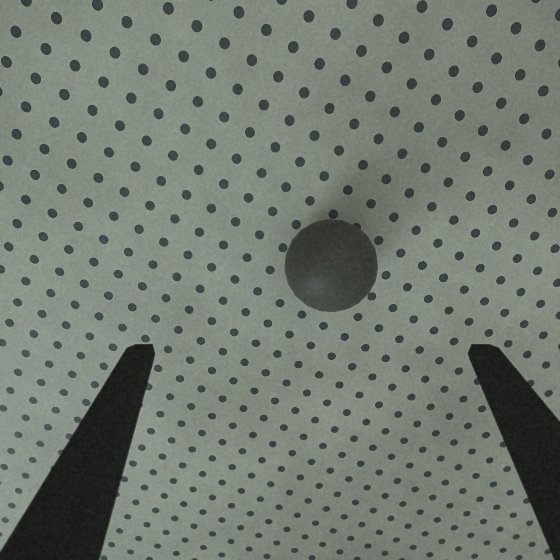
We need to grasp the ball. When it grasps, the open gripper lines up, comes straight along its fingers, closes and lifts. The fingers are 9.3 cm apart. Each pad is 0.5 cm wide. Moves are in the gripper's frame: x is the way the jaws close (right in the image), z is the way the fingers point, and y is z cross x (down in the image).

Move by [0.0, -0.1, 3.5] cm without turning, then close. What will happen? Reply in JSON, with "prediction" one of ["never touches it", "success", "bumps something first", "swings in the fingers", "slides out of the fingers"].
{"prediction": "success"}

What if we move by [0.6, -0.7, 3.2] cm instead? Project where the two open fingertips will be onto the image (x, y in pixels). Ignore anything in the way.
[188, 266] and [457, 266]

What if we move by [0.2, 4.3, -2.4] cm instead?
[166, 499] and [463, 499]
